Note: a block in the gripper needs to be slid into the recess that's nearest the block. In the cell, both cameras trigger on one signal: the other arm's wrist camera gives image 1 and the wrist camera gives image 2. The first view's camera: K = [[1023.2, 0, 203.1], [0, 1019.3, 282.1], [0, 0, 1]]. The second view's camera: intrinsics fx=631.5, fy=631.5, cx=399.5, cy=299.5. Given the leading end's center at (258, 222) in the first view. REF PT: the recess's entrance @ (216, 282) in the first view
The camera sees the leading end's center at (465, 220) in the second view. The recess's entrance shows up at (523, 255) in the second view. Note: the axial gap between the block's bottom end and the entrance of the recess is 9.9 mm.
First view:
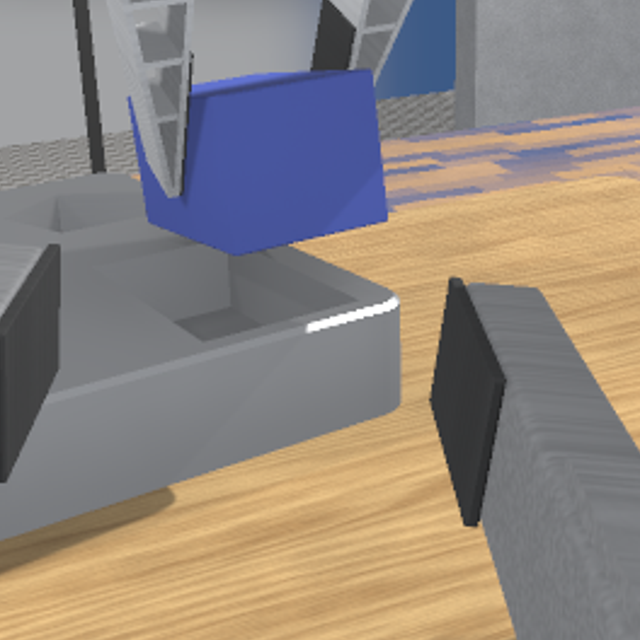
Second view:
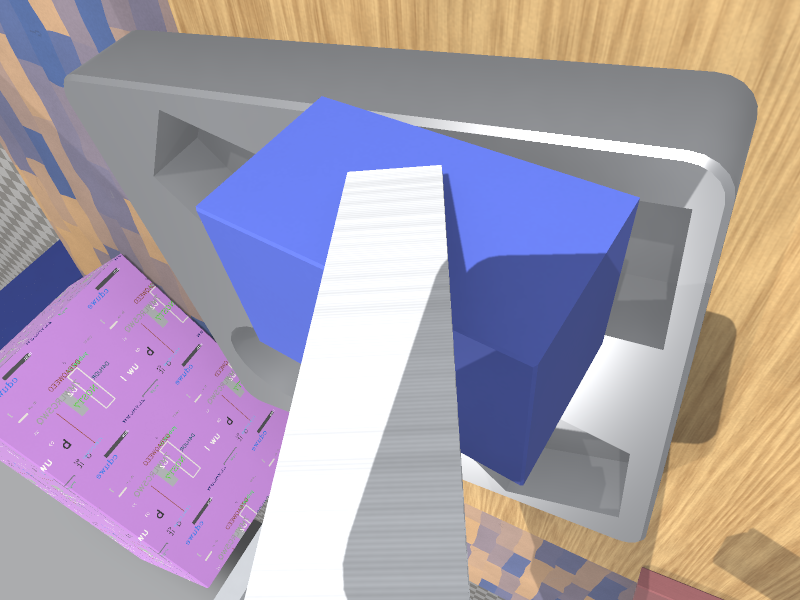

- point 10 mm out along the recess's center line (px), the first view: (213, 242)
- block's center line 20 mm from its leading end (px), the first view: (246, 141)
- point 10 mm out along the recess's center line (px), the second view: (506, 288)
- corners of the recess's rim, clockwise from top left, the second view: (381, 159), (692, 209), (663, 350), (411, 285)
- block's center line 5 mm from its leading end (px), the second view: (452, 237)
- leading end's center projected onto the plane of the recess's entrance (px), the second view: (486, 188)
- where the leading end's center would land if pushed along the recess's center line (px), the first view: (260, 261)
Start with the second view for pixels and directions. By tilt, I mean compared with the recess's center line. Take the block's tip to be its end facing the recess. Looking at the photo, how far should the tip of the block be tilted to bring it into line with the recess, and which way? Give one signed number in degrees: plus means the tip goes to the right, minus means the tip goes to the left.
-5.6°
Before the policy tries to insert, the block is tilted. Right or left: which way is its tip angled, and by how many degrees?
Right, 5.6 degrees
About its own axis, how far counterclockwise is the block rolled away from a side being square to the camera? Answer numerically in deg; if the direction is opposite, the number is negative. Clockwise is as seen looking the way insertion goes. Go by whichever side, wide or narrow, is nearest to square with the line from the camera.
27.8
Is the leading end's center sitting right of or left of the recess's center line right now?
left
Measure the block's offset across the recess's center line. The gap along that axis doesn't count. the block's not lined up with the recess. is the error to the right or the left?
to the left
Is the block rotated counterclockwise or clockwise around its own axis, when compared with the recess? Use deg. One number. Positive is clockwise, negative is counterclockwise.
5.8
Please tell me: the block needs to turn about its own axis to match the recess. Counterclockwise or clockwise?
counterclockwise
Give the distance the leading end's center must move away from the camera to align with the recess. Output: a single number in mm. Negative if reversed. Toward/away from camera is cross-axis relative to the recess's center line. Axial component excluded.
11.6
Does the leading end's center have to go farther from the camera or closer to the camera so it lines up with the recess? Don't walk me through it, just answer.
farther
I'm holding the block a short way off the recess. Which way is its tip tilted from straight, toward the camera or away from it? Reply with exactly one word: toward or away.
toward
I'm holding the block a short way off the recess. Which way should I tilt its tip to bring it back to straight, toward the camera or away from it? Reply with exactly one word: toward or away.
away
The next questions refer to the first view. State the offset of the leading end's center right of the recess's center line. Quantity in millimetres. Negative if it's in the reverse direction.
10.8
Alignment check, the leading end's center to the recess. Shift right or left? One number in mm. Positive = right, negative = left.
-10.8
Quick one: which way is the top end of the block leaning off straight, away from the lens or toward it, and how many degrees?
Away from the lens, 5.3°
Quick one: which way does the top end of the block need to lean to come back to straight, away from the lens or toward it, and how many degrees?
Toward the lens, 5.3°
